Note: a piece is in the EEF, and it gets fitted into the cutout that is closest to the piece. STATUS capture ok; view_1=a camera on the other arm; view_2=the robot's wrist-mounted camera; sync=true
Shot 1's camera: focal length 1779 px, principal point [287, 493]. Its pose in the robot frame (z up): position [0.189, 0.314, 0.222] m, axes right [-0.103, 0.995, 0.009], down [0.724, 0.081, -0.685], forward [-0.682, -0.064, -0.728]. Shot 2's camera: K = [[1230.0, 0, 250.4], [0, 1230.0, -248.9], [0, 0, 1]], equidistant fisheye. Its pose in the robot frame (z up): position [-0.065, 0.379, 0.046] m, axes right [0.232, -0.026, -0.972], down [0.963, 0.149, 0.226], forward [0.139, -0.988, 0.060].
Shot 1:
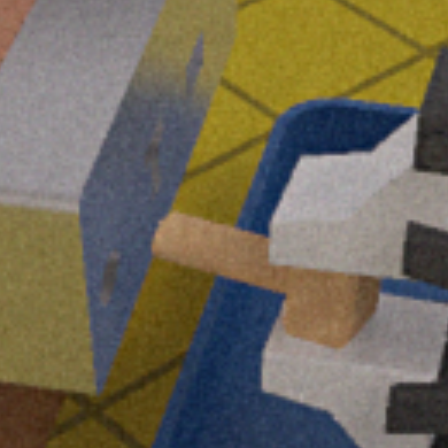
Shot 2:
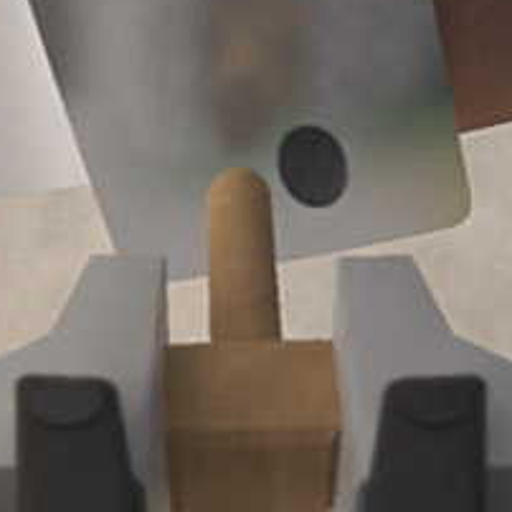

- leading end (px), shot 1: [165, 234]
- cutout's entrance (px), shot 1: [109, 277]
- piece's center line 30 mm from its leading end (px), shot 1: [361, 289]
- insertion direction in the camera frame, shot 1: [-0.98, -0.14, 0.12]
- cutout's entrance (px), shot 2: [312, 167]
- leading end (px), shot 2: [238, 199]
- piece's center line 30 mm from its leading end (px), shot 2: [253, 471]
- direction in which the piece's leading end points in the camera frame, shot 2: [-0.04, -0.43, 0.90]
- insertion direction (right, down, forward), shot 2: [0.01, -0.23, 0.97]
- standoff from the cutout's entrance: 7.8 mm
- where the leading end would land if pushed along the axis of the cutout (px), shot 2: [240, 156]
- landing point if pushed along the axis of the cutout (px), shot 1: [112, 227]
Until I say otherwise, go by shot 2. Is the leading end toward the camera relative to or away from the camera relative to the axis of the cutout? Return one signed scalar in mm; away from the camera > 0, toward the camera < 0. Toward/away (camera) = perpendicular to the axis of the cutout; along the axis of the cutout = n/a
-1.6
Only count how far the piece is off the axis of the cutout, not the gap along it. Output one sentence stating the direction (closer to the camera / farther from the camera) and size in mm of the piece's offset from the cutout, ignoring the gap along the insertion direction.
The piece is 1.6 mm closer to the camera.
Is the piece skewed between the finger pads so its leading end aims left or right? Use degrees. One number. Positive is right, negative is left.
-2
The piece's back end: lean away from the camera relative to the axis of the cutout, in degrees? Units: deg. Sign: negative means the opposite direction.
12
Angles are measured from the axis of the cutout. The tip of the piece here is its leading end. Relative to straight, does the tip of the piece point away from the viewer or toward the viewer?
toward
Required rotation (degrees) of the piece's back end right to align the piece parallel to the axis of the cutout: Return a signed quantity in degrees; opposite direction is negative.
-2
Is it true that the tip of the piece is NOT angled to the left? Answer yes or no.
no
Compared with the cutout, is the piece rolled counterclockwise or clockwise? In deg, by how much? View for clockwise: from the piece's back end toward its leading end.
clockwise, 13°
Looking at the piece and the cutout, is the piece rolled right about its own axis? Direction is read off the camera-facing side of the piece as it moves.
yes
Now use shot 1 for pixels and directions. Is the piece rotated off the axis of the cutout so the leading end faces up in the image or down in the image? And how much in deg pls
up, 8°
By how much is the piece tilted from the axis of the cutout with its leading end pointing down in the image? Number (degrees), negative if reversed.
-8
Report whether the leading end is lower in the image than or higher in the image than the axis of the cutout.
higher
